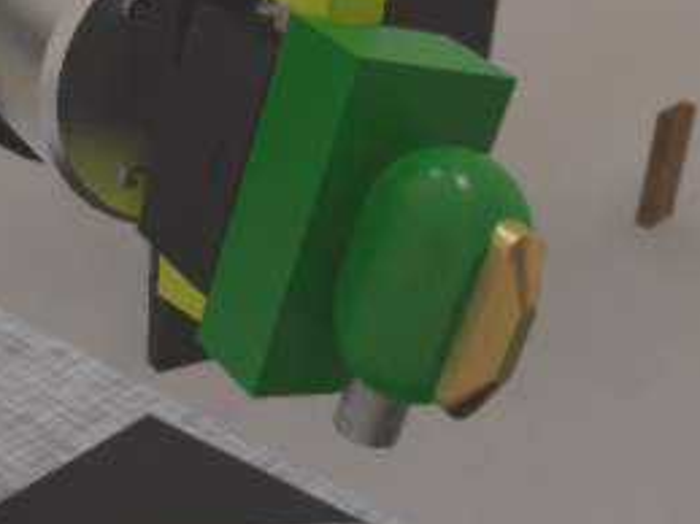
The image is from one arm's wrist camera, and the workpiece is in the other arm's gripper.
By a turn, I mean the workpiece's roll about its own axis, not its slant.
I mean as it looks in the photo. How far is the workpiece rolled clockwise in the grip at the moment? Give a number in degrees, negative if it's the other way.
+13

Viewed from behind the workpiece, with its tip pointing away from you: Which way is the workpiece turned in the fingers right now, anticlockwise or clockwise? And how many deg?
Anticlockwise, 13°

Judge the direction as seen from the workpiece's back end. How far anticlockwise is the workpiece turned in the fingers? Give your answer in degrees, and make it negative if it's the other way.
+13
